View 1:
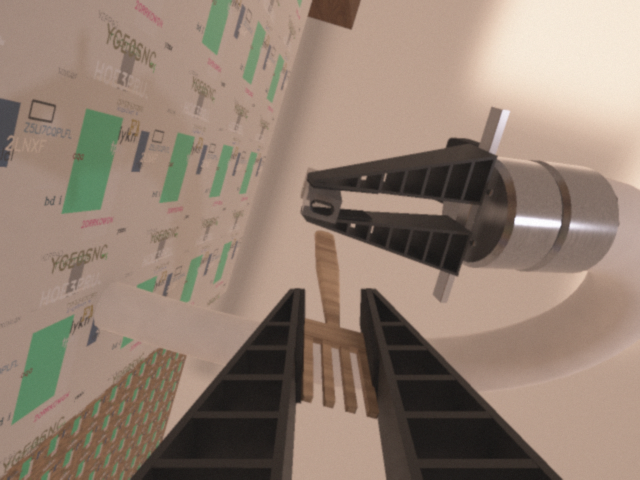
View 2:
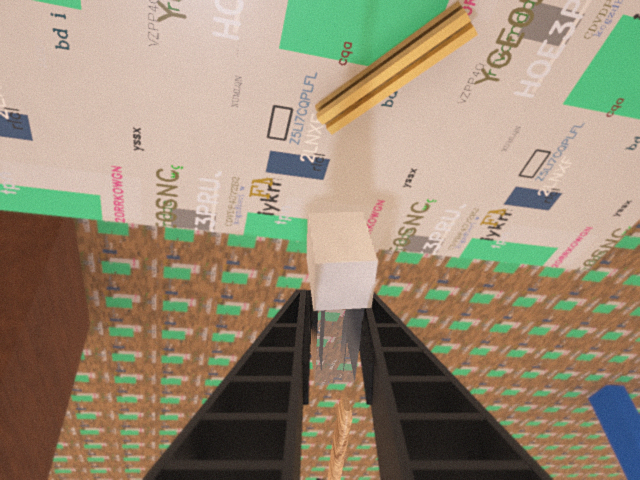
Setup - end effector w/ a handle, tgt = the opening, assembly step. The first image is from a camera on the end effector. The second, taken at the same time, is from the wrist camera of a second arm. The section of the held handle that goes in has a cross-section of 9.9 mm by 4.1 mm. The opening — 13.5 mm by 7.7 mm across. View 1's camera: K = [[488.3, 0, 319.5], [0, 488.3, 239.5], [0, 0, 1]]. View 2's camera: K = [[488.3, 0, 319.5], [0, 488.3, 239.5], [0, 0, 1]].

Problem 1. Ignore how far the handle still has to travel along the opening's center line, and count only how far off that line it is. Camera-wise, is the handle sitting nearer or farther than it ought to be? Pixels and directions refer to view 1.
farther

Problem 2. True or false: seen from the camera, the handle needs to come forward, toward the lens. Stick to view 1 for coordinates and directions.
True

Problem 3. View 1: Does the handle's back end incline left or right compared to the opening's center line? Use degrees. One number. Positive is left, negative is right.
-0.9

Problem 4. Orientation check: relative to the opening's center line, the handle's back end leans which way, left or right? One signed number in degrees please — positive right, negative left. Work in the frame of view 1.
0.9

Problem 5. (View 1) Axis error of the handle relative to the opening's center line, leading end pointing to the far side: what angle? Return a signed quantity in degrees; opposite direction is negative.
1.9

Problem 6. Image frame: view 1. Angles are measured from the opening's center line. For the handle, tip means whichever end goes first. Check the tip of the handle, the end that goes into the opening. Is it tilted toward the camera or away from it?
Away from it

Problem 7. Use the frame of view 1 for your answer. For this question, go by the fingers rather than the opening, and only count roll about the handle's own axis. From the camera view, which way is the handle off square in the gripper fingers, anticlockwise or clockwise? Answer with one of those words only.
clockwise
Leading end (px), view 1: [324, 233]
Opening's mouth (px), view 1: [321, 207]
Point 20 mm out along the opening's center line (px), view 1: [322, 219]
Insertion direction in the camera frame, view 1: [-0.01, -0.34, 0.94]
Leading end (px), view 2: [346, 403]
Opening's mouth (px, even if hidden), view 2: [331, 360]
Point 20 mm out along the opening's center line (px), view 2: [328, 395]
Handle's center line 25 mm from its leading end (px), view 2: [340, 441]
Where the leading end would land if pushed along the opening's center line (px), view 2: [351, 366]
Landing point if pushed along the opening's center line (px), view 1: [323, 220]
